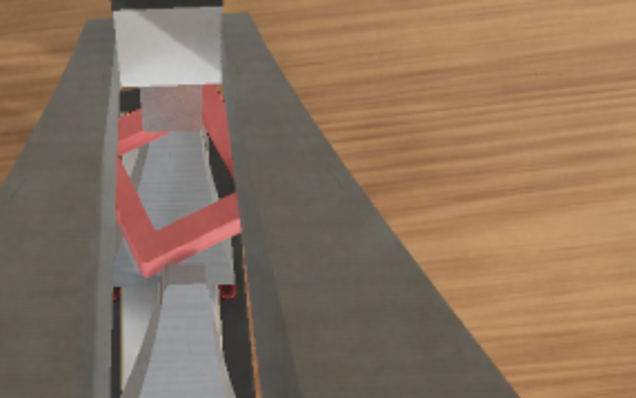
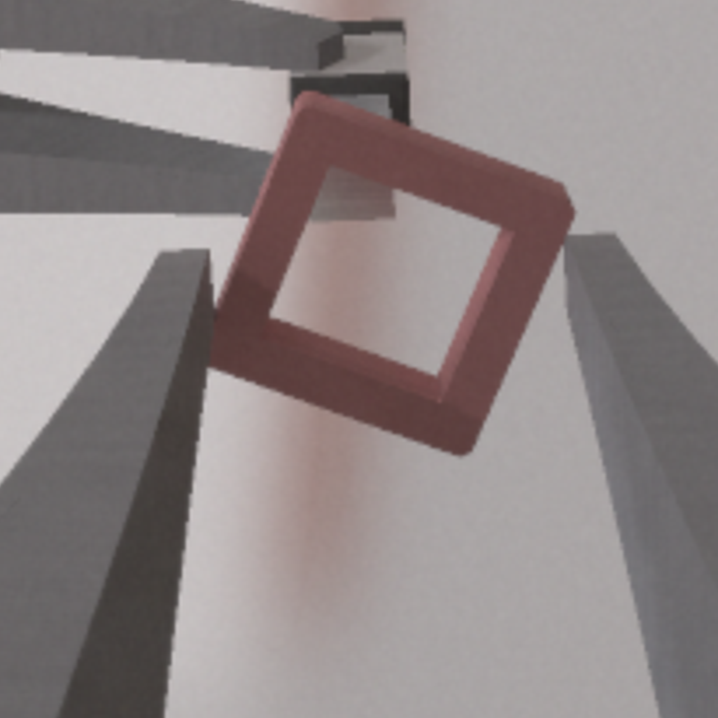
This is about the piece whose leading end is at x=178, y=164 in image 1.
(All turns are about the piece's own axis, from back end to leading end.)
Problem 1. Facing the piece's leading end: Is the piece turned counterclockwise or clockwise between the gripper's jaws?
counterclockwise

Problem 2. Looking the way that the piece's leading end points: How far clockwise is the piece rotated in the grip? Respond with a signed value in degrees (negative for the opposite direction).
+24.0

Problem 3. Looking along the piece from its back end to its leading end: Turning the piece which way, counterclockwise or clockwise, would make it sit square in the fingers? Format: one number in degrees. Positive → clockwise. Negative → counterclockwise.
-24.0

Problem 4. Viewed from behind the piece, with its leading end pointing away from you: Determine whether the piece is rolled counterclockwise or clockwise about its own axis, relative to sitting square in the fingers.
clockwise

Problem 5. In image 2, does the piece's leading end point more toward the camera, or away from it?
away
